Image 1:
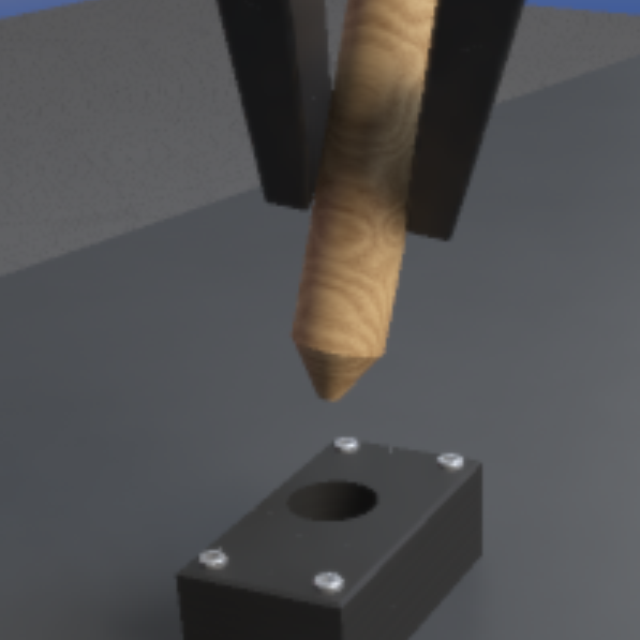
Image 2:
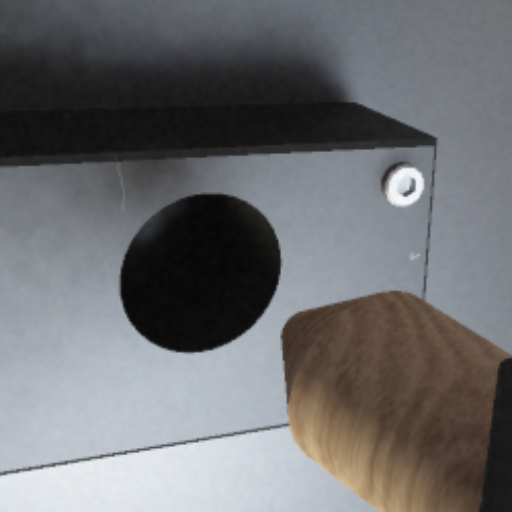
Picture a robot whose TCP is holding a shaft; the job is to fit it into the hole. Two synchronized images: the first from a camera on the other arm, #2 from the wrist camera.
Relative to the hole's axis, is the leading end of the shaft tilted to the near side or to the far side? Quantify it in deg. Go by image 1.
7° to the near side

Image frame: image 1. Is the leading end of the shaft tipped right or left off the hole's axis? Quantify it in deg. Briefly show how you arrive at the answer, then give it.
Leading end at [328, 397]
50 mm back along its center line: [371, 151]
If it were straight, that would be at [314, 153]
The difference has a component of 58.2 px right
At about 5.16 px/mm, that's 58.2 / 5.16 = 11.3 mm
Its back end leans asin(11.3 / 50) = 13° that way, so its leading end points left
So: 13° left

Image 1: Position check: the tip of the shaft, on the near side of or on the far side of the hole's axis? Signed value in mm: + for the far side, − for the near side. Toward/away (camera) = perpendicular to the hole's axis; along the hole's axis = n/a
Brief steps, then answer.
Image 1: leading end at [328, 397], hole at [332, 500]
Image 2: leading end at [298, 330], hole at [203, 273]
Let g be the gap along the axis, d the offset away from image 1's camera, and s the offset to the right in image 1
s ≈ 0.2 mm
In image 1 it looks 21.4 mm out along the axis: 0.9 g + 0.44 d = 21.4
In image 2 it looks -1.5 mm across the axis (down is positive): -0.93 d + 0.36 s = -1.5
Solving: g = 23.0 mm, d = 1.7 mm
So: 1.7
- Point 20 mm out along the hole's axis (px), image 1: [327, 414]
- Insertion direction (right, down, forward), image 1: [0.04, 0.85, 0.52]
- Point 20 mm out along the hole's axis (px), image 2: [272, 327]
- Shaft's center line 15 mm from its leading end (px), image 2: [388, 392]
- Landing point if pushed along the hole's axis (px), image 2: [216, 267]
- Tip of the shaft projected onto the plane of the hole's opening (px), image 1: [333, 497]

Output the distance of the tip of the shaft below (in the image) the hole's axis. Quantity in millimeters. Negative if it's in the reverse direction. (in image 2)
-0.4

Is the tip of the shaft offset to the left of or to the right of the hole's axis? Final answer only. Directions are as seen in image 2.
Right

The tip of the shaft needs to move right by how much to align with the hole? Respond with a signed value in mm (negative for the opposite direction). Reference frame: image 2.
-1.6
